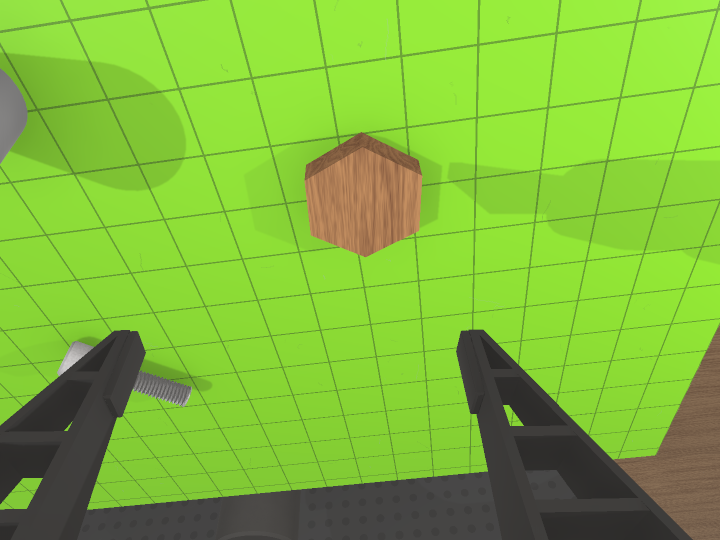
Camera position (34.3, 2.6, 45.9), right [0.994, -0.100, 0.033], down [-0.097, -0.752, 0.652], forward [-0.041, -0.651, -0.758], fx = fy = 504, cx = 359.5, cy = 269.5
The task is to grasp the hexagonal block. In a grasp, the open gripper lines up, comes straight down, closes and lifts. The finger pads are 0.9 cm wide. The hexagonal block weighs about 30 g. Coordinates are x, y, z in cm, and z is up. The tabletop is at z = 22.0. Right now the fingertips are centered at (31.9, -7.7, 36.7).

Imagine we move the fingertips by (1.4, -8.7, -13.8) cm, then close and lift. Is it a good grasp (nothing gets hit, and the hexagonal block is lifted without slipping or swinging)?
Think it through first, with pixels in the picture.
Open fingertips: (290, 258) and (435, 259)
Their height above the table: 0.9 cm
Way in: clear.
Between the pads: nothing. They close 0.3 cm to the side of it.
Answer: No

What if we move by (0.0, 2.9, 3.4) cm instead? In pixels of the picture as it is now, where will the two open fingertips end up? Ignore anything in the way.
(26, 380) and (494, 377)

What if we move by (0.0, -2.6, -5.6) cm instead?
(210, 275) and (430, 275)

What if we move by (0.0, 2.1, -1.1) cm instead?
(124, 254) and (452, 256)

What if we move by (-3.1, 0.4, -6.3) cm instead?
(106, 210) and (343, 212)
